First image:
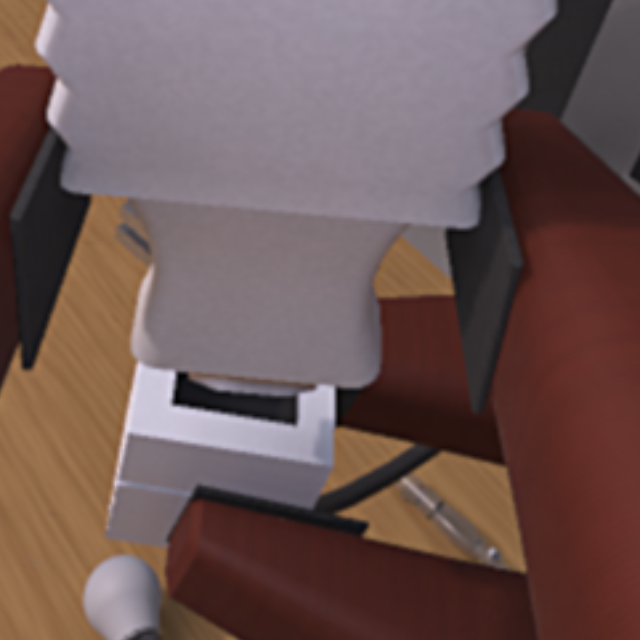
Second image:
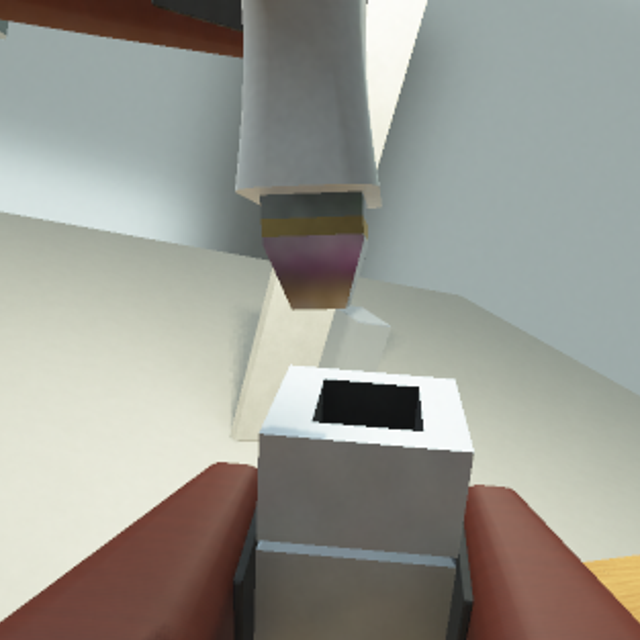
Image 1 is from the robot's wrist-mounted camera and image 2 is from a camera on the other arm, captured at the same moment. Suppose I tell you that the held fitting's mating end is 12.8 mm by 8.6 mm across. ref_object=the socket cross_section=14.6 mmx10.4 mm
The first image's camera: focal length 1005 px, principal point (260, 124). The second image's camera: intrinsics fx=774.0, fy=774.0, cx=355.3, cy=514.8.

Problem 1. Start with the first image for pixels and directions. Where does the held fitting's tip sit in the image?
(253, 372)
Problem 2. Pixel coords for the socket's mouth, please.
(238, 376)
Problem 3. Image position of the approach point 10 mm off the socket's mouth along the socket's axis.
(255, 326)
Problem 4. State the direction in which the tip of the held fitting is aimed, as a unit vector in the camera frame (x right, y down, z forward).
[-0.05, 0.67, 0.74]
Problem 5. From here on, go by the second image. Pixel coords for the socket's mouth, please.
(369, 403)
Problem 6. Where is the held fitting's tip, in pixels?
(322, 307)
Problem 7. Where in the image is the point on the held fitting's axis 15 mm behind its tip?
(314, 134)
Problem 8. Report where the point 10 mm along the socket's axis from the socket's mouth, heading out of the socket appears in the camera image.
(378, 301)
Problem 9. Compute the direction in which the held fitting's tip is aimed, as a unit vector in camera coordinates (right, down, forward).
[0.03, 0.95, 0.30]
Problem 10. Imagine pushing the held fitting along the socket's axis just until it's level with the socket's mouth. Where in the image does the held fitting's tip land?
(317, 399)
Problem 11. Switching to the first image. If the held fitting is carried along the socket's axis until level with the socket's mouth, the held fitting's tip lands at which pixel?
(237, 417)
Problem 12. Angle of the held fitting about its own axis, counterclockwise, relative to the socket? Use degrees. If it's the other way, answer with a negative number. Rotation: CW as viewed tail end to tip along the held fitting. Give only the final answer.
0
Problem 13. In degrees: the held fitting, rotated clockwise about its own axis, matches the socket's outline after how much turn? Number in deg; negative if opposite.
0
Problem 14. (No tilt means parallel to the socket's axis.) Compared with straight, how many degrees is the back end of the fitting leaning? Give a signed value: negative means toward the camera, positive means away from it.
-8°
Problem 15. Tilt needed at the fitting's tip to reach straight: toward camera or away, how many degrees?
Toward, 8°
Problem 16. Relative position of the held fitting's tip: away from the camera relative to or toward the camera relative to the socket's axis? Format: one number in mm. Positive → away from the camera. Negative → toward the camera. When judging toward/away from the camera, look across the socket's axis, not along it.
-5.1
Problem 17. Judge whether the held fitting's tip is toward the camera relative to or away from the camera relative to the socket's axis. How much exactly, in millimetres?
5.1 mm toward
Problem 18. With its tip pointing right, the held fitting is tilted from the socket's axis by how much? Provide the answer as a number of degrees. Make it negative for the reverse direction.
7
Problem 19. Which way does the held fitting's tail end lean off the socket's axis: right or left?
Left
